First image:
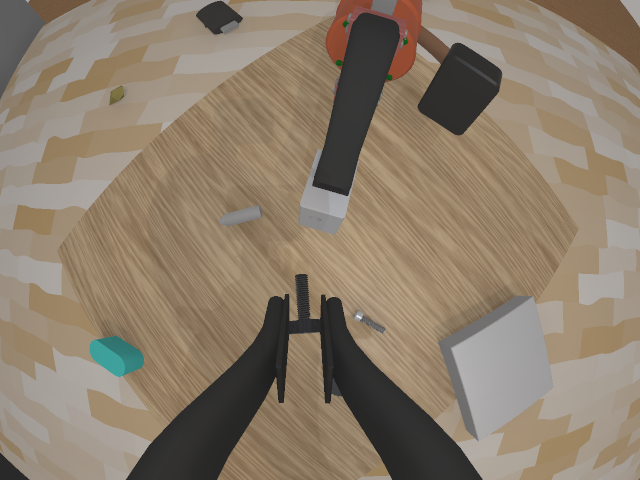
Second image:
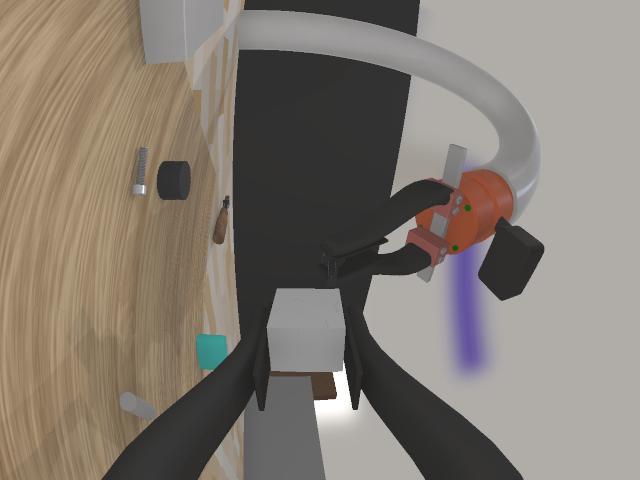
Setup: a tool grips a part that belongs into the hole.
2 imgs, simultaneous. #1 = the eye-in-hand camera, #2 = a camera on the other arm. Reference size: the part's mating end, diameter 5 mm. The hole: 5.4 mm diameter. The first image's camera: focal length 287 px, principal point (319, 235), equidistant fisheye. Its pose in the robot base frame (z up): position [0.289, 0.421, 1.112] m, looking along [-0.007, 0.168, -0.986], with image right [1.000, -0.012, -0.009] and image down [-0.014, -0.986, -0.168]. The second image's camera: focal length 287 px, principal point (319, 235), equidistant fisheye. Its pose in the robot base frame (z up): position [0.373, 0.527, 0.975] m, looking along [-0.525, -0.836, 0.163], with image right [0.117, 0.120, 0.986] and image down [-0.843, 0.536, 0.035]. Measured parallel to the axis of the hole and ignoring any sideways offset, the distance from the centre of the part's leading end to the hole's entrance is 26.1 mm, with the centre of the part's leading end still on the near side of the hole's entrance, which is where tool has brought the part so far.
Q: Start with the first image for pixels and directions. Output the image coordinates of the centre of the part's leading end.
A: (301, 275)

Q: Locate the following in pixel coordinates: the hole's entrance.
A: (315, 218)

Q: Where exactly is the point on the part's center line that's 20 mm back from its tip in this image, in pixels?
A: (305, 329)

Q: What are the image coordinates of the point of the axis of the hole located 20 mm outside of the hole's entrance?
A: (302, 263)

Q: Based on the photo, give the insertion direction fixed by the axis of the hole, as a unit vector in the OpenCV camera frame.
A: [0.26, -0.92, 0.29]

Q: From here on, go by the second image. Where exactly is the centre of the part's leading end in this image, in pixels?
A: (331, 282)

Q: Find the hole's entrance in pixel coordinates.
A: (314, 312)

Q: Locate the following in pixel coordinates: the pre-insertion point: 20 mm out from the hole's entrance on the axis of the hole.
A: (314, 290)

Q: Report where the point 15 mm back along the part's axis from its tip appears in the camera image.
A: (333, 262)

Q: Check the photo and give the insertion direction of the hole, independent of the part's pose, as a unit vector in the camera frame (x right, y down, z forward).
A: [0.01, 0.28, -0.96]

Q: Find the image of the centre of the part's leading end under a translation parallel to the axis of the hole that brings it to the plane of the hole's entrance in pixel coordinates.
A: (335, 310)

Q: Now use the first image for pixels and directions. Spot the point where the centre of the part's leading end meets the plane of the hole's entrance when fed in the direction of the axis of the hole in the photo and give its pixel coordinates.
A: (319, 212)

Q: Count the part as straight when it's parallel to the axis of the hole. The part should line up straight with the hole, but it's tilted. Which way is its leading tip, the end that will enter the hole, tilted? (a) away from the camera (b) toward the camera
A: a

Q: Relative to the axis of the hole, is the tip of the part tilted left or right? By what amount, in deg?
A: Left, 19.1°

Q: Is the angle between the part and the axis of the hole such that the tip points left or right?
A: Left

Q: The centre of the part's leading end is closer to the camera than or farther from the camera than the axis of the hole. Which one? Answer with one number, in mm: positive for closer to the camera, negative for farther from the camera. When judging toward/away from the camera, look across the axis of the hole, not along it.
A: 8

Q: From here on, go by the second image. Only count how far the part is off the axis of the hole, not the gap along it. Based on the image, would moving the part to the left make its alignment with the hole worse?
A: No

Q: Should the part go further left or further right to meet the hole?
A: left

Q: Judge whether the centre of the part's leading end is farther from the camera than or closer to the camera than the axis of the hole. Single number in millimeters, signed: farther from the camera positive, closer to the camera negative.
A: 0
